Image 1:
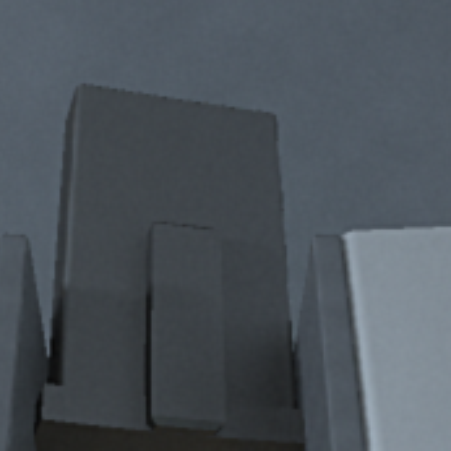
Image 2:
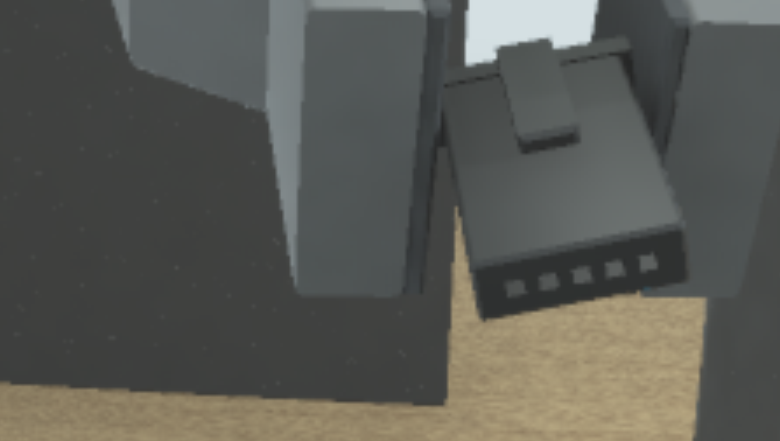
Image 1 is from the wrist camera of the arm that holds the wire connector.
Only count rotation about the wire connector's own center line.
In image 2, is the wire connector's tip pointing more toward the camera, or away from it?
toward
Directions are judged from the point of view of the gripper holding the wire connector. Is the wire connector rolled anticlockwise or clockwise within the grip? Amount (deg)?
14 degrees clockwise
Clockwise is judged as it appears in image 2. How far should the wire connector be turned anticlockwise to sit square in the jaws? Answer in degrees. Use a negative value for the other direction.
-14
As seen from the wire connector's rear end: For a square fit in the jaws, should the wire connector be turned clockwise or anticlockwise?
anticlockwise
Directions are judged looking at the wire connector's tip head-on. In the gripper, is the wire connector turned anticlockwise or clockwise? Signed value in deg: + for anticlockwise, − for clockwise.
+14
